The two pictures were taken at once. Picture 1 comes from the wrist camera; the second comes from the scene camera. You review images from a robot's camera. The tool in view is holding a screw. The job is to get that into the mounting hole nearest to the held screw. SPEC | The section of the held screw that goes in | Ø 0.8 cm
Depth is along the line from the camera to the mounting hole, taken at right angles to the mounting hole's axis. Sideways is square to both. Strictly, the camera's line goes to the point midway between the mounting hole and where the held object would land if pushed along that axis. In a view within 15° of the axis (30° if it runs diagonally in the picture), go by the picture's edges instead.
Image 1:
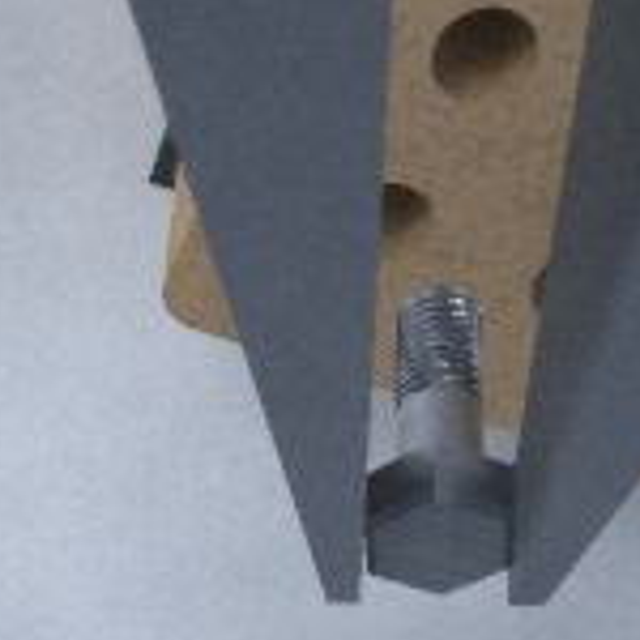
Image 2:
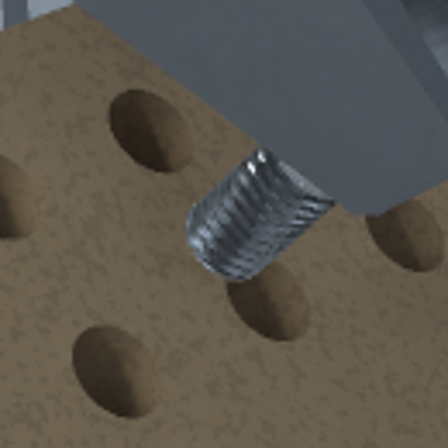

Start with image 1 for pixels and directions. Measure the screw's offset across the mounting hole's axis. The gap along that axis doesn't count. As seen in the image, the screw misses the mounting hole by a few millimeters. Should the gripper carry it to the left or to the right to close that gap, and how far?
To the left, 5.0 mm
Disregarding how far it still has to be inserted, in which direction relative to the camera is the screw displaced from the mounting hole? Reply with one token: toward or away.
toward
